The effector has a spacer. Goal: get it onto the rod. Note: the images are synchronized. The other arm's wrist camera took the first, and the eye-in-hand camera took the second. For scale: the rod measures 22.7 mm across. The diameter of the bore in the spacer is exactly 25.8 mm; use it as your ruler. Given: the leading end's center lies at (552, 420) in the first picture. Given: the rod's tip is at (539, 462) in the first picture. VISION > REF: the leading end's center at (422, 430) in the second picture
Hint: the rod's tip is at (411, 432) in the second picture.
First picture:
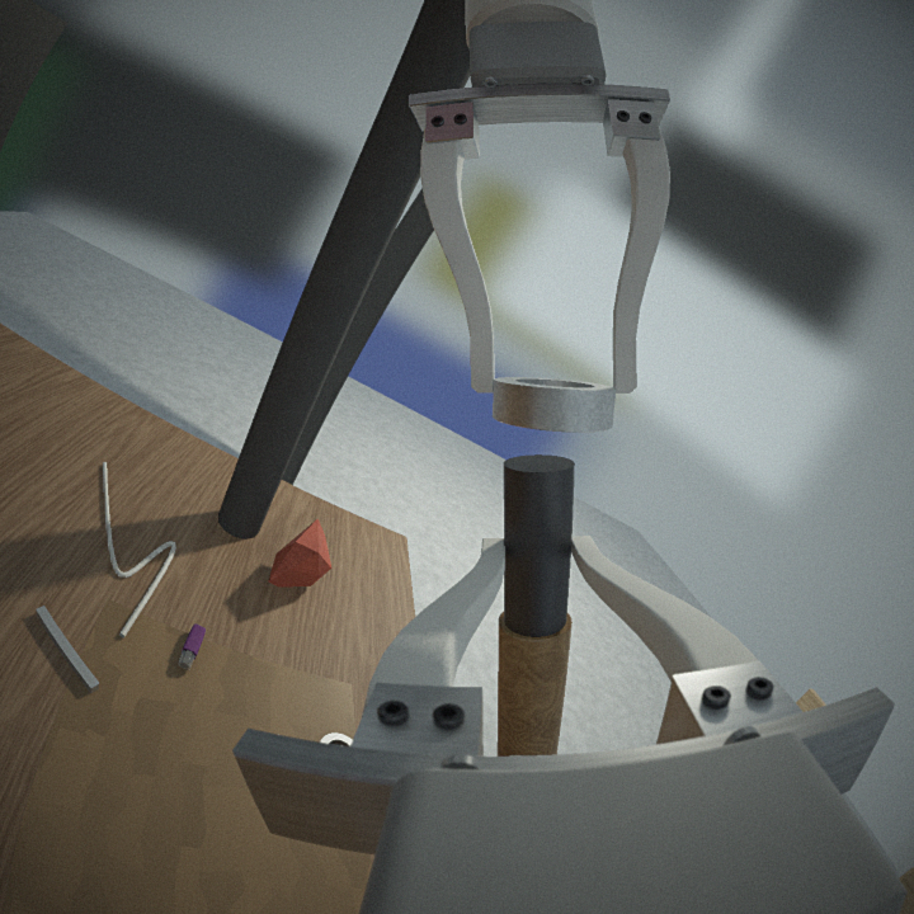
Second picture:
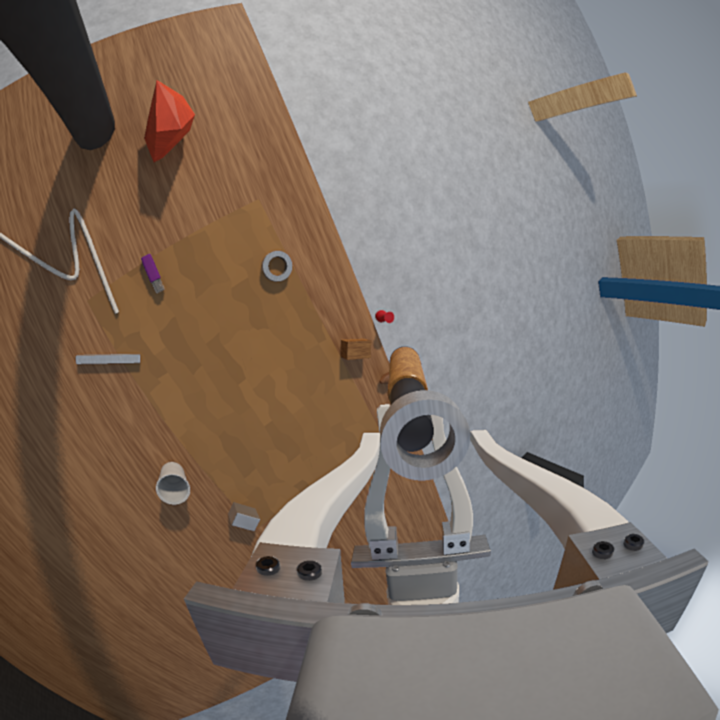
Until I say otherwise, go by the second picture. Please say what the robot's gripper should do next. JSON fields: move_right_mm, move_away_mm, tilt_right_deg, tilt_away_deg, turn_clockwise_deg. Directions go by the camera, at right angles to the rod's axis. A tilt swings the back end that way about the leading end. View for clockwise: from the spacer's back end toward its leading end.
{"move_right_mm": -5.2, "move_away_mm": 6.0, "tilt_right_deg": -4, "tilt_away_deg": -1, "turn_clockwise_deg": 0}
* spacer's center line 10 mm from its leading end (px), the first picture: (554, 389)
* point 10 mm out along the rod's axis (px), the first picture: (539, 431)
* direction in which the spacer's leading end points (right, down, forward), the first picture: [-0.04, 0.97, 0.24]
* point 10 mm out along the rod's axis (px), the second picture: (412, 440)
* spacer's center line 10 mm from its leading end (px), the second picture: (425, 440)
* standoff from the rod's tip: 12.5 mm
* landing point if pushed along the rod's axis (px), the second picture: (420, 419)
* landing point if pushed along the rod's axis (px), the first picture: (552, 458)

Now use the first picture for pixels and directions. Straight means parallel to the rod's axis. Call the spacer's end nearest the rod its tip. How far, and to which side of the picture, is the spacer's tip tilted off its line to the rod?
4° to the left

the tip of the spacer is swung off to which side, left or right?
left
